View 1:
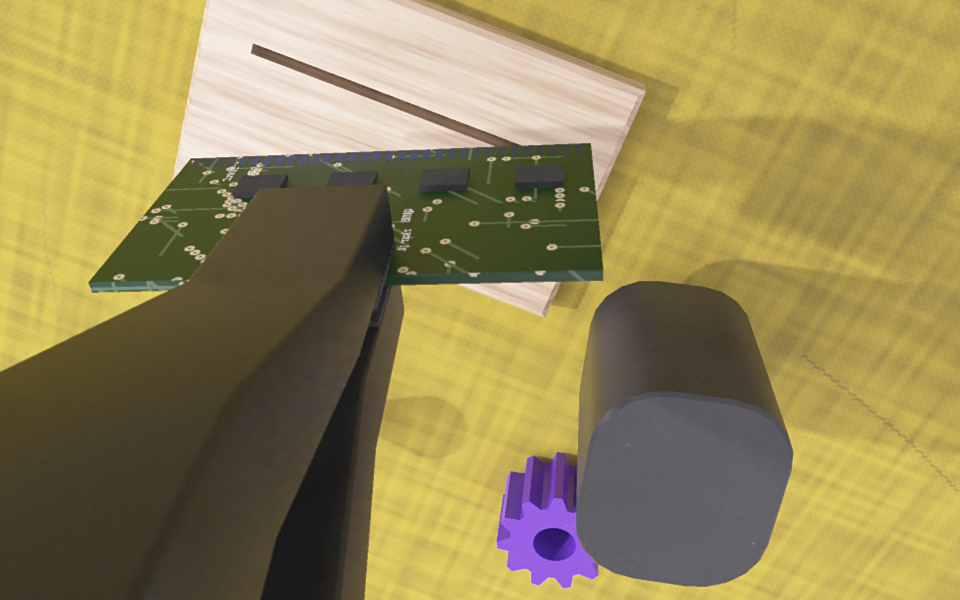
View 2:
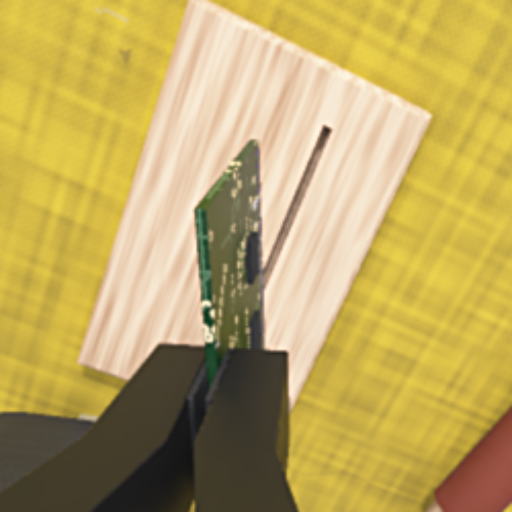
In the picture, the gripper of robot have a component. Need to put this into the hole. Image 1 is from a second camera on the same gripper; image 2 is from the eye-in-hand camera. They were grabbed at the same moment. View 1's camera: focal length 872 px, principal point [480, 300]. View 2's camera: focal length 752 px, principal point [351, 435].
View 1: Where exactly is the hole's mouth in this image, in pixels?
[416, 111]

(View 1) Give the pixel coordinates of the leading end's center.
[387, 154]

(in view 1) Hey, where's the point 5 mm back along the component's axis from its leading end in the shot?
[382, 167]

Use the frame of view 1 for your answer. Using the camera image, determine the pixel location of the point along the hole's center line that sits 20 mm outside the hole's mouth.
[395, 140]

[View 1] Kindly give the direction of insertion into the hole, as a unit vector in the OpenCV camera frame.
[0.12, -0.44, 0.89]

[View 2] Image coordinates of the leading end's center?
[260, 320]

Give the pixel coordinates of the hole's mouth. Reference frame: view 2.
[267, 272]

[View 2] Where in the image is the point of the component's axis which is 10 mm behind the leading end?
[251, 344]

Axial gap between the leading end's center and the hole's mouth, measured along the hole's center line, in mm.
27.3 mm

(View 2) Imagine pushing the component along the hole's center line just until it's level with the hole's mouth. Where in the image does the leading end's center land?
[266, 272]

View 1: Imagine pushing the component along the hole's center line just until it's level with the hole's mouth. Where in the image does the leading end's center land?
[417, 112]

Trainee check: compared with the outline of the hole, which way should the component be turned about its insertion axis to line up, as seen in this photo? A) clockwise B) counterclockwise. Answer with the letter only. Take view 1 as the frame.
A

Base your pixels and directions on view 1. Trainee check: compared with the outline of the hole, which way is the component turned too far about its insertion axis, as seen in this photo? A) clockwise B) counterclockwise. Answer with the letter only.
B

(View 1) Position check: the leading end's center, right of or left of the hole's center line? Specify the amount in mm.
right, 0.1 mm

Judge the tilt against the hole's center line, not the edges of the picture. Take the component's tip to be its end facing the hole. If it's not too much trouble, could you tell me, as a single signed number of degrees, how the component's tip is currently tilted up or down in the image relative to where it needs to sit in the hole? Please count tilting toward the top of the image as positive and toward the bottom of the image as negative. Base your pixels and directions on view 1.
+7°

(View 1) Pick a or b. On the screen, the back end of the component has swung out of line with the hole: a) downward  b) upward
a

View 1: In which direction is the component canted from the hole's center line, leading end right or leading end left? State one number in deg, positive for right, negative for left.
-3

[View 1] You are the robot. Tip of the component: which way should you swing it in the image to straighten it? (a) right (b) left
a
